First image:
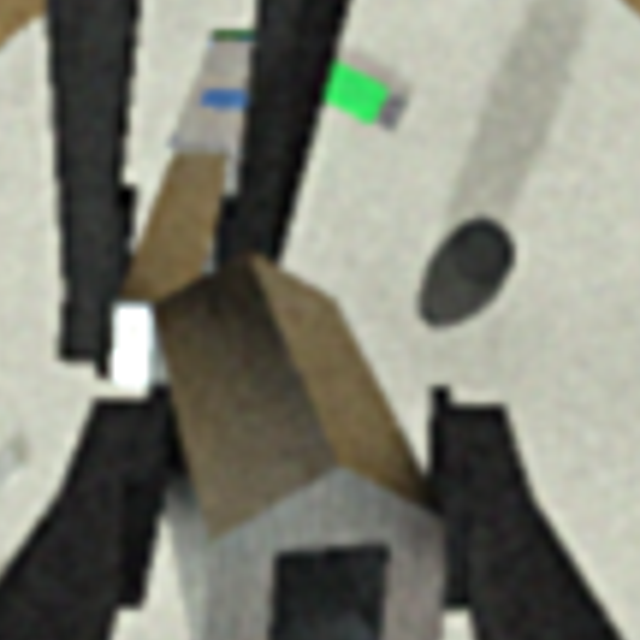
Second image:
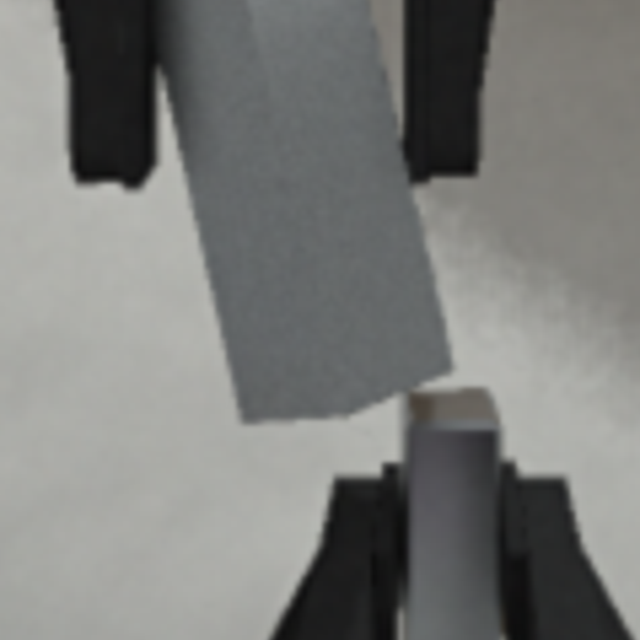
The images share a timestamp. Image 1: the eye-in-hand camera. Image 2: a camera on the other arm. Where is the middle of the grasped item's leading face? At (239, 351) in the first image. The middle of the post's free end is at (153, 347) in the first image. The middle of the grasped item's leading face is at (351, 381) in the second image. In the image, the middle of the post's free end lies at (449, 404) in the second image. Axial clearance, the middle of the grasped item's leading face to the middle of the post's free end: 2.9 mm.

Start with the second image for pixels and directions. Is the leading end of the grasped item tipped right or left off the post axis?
right

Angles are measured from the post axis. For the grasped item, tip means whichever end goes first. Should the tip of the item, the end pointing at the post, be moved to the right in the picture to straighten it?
No

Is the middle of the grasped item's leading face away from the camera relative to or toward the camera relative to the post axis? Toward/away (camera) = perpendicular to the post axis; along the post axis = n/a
toward

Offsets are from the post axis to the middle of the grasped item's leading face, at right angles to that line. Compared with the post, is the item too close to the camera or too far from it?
Too close
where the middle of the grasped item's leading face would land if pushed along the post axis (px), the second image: (351, 410)

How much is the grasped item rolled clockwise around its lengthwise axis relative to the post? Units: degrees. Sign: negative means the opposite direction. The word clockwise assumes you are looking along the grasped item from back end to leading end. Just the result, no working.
2
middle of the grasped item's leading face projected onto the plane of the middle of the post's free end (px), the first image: (240, 341)
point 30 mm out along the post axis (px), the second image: (447, 103)

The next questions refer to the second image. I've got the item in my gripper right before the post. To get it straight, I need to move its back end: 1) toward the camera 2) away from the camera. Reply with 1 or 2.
1

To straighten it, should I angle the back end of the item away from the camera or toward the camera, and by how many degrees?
Toward the camera, 5 degrees
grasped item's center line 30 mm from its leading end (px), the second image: (281, 82)
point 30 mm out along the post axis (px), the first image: (116, 474)

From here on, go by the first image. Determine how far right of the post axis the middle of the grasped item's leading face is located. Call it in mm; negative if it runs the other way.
9.4
